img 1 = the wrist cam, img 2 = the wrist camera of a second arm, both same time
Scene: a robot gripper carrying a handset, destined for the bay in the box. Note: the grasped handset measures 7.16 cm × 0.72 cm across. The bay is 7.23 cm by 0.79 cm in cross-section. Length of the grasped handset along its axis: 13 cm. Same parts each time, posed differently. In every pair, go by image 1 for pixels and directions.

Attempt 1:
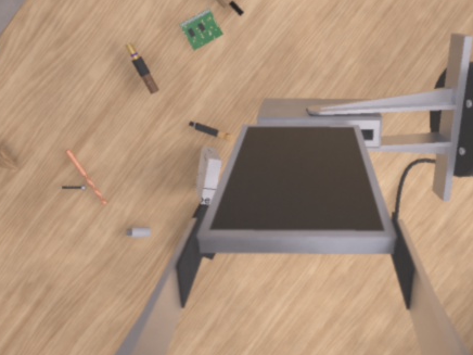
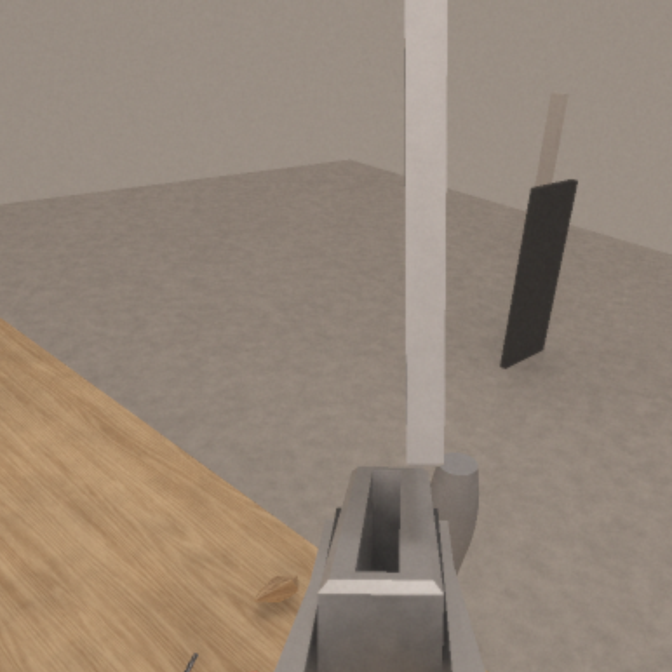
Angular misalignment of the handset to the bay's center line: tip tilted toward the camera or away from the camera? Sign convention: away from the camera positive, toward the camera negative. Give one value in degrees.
-1
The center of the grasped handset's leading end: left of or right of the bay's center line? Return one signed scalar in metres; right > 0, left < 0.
-0.012
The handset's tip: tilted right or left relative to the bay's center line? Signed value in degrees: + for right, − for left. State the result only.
0
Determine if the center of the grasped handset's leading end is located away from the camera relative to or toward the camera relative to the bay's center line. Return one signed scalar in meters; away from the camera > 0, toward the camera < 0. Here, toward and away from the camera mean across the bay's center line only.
-0.009
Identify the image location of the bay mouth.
[318, 134]
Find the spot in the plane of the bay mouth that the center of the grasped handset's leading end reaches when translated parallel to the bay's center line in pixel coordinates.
[301, 121]

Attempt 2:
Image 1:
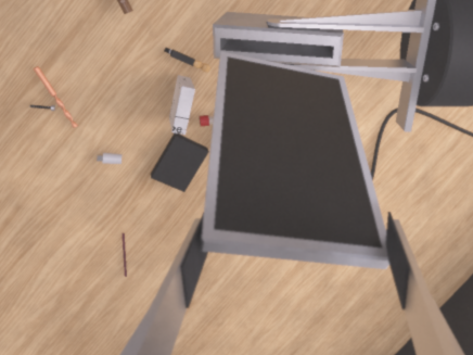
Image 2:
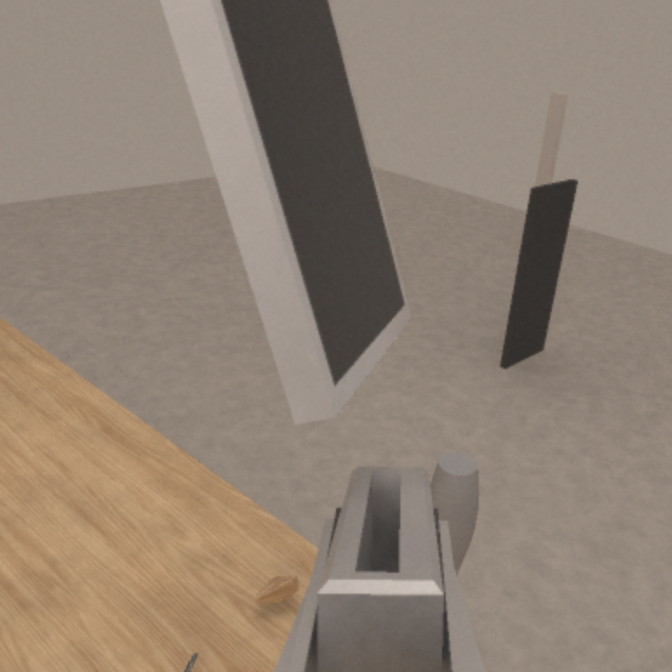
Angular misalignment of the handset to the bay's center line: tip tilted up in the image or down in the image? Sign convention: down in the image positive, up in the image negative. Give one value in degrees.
-15
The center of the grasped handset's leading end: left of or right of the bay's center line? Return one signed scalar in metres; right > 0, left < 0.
0.006
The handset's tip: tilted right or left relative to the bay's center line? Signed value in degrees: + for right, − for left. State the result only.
-7
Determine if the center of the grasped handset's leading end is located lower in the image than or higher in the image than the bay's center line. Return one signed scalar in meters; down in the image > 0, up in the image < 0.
0.004
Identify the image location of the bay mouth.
[276, 48]
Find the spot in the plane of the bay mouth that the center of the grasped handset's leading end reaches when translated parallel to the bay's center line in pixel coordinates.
[287, 54]
